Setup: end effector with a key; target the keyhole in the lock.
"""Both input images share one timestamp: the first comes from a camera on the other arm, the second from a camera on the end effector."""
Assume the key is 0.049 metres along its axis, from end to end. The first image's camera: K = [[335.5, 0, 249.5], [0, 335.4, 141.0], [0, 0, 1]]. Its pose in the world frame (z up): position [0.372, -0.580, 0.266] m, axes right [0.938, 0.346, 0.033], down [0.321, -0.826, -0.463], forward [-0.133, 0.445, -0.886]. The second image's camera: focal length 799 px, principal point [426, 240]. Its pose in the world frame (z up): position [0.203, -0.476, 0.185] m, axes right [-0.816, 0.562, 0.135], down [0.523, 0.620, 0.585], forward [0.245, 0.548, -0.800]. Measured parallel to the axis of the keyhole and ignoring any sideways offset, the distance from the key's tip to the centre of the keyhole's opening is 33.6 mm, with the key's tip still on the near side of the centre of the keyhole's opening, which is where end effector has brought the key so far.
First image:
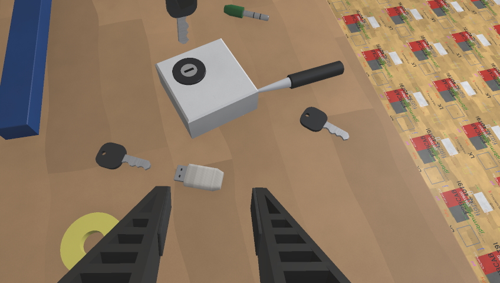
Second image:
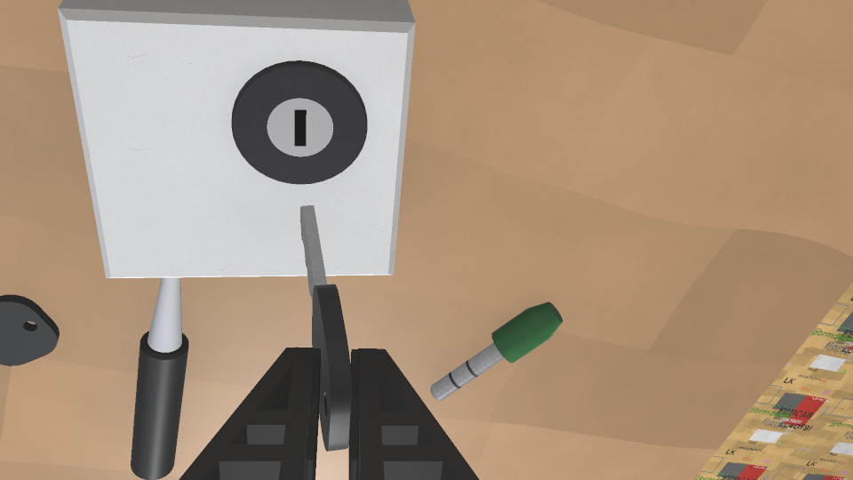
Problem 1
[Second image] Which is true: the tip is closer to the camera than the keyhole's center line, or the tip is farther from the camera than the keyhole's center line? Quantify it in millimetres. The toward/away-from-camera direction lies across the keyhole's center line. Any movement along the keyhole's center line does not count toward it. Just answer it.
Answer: 0.5 mm farther

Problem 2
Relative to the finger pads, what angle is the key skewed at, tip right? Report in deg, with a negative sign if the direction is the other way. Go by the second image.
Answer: -9

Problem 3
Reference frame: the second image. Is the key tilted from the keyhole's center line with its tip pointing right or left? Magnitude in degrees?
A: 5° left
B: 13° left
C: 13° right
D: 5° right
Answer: A

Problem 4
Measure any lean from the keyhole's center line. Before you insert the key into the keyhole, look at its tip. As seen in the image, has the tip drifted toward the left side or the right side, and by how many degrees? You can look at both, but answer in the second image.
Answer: The left side, 5 degrees

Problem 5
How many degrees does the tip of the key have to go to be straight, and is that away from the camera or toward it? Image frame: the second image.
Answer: 9°, away from the camera

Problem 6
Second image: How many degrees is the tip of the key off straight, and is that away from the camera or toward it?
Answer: 9°, toward the camera
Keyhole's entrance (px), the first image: [189, 70]
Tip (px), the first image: [183, 43]
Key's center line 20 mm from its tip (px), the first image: [182, 21]
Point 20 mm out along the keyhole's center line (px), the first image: [186, 55]
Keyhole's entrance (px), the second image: [300, 128]
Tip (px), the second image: [306, 212]
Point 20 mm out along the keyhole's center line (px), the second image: [301, 173]
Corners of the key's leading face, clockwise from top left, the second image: [300, 207], [311, 206], [311, 217], [300, 217]
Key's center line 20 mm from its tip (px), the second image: [317, 288]
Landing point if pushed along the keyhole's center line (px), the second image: [303, 130]
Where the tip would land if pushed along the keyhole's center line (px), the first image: [189, 69]

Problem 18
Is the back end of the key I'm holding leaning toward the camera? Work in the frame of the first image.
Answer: No.
